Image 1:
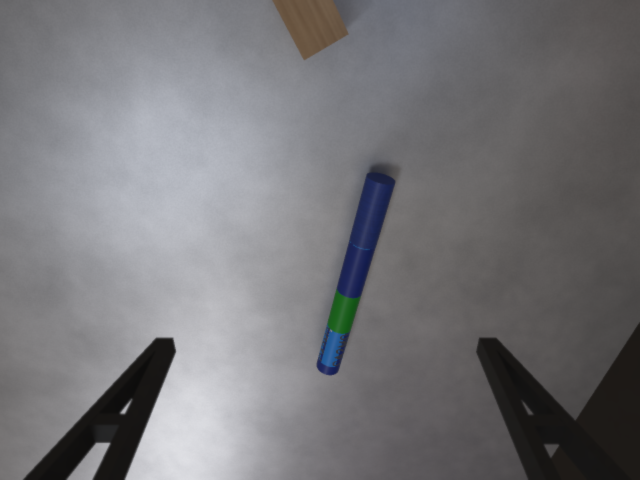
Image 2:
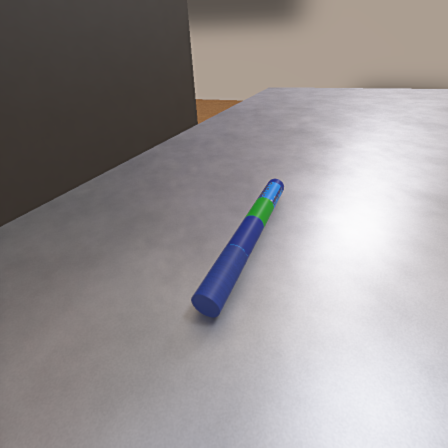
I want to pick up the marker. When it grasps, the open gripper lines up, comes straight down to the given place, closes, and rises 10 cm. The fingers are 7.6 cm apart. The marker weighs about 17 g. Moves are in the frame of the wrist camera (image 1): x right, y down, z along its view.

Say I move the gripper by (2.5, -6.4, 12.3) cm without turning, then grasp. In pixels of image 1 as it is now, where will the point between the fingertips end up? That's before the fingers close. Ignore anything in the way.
(370, 167)

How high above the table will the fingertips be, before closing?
1.1 cm

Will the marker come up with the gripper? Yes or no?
No
